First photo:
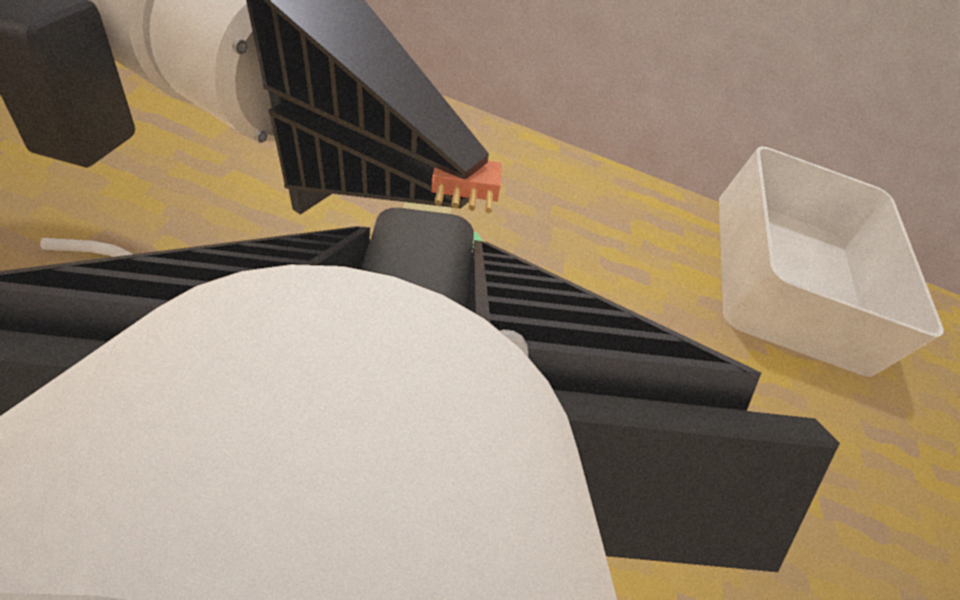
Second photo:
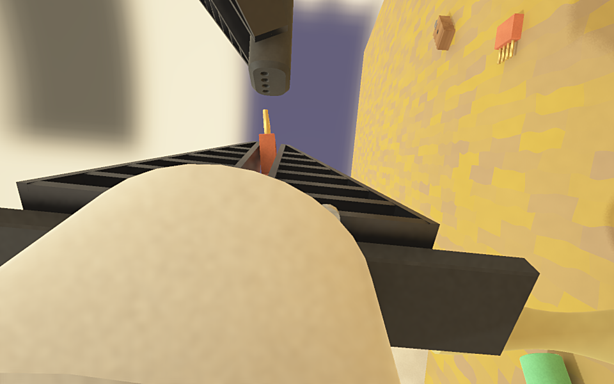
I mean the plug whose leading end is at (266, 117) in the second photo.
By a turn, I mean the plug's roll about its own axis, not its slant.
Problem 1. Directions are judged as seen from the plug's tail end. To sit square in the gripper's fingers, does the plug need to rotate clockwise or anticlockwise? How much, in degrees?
0°
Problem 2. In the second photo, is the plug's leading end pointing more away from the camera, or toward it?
Away
